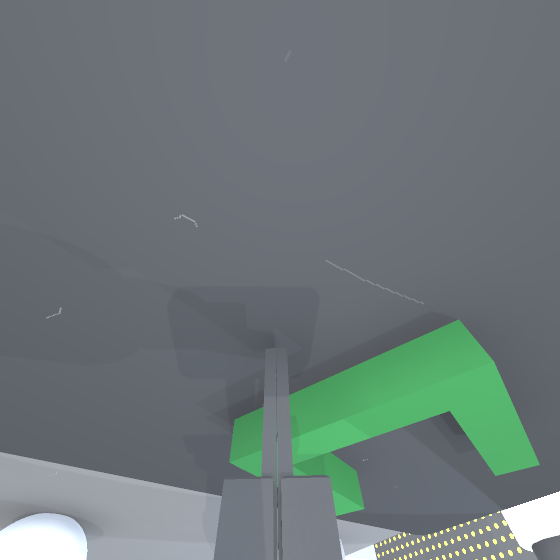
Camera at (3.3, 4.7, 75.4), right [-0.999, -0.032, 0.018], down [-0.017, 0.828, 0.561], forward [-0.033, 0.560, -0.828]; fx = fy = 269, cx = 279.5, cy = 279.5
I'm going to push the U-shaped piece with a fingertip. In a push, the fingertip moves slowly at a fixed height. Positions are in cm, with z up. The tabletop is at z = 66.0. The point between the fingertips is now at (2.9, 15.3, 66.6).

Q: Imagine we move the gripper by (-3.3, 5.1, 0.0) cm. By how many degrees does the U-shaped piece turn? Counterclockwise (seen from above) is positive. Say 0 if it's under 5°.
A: 10
